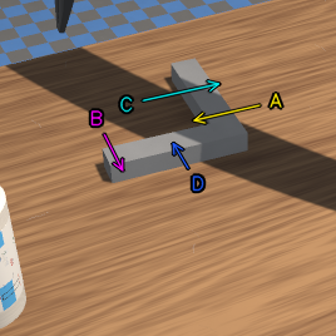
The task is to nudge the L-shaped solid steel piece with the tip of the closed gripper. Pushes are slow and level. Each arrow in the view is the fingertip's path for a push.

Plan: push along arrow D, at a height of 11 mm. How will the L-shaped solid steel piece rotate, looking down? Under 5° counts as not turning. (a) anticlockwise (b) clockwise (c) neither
b
